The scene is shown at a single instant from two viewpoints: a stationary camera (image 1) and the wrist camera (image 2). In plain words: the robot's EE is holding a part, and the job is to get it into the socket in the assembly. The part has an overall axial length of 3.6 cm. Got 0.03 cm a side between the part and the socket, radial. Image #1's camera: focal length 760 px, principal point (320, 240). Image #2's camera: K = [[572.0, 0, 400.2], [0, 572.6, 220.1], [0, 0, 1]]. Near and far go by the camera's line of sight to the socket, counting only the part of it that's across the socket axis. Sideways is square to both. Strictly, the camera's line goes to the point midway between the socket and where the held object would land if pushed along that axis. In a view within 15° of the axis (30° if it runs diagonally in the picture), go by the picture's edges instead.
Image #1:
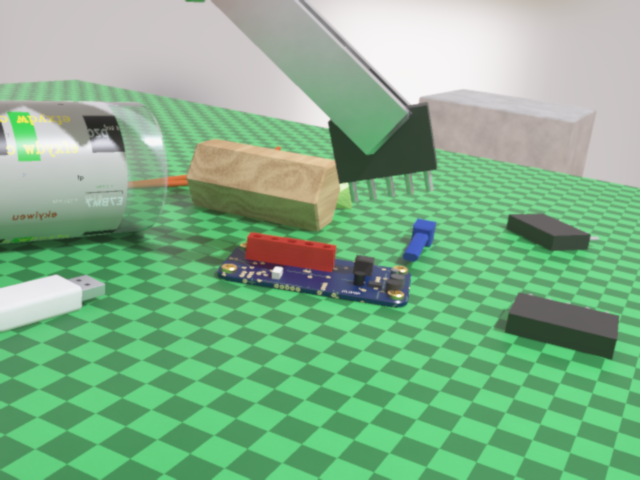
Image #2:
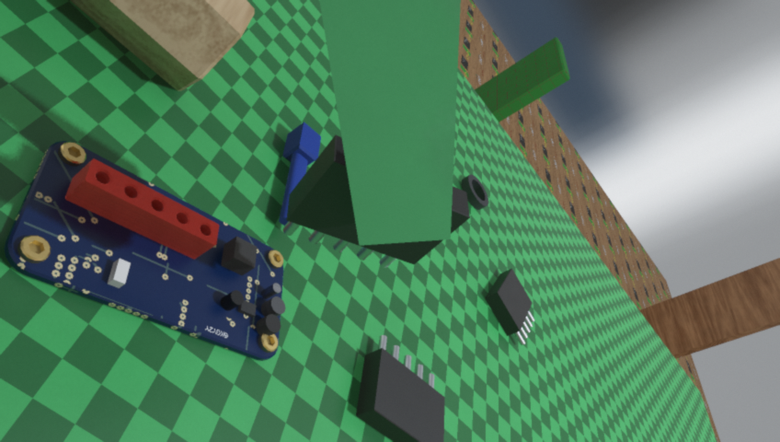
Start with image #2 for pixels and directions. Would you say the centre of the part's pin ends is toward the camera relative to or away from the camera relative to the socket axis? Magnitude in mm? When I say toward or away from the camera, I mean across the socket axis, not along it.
Away, 18.6 mm
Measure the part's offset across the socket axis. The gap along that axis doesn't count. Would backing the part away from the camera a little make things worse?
Yes
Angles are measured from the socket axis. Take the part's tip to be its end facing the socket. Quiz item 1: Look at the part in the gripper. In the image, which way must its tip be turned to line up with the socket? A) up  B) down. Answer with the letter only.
A
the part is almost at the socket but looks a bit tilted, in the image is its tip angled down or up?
its tip is angled down.
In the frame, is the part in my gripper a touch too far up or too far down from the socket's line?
down
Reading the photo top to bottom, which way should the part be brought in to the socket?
Toward the top
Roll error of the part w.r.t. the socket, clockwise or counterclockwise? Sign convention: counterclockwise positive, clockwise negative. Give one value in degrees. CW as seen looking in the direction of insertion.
-1
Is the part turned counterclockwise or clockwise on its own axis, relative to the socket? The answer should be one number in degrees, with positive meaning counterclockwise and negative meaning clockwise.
-1
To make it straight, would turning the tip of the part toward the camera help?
Yes
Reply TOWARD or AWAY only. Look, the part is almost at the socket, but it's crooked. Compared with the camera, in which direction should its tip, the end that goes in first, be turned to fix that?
TOWARD
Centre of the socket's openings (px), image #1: (291, 241)
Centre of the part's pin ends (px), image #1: (392, 196)
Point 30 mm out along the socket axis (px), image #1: (298, 176)
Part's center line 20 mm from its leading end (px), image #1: (384, 149)
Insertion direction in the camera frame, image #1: [-0.11, 0.95, 0.30]
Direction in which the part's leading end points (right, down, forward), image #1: [0.19, 0.94, 0.28]
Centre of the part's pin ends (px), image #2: (337, 247)
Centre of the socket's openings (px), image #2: (158, 204)
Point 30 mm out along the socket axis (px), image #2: (225, 152)
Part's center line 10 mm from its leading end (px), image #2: (354, 230)
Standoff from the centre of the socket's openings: 29.2 mm
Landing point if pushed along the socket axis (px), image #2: (271, 285)
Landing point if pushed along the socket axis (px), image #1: (382, 261)
